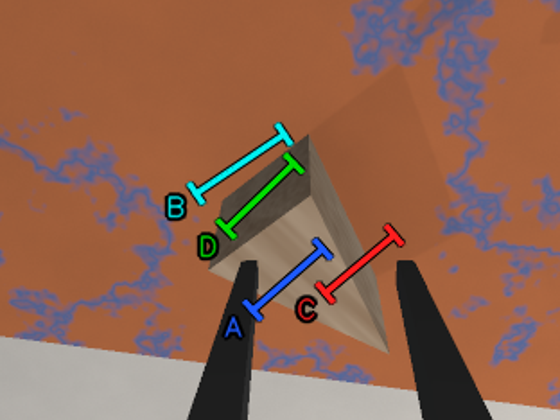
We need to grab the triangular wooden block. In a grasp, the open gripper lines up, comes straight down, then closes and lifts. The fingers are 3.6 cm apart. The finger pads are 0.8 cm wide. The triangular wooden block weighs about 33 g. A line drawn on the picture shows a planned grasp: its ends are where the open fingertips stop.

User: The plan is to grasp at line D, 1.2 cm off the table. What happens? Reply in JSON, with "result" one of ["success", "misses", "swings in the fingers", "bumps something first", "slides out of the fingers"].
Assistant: {"result": "bumps something first"}
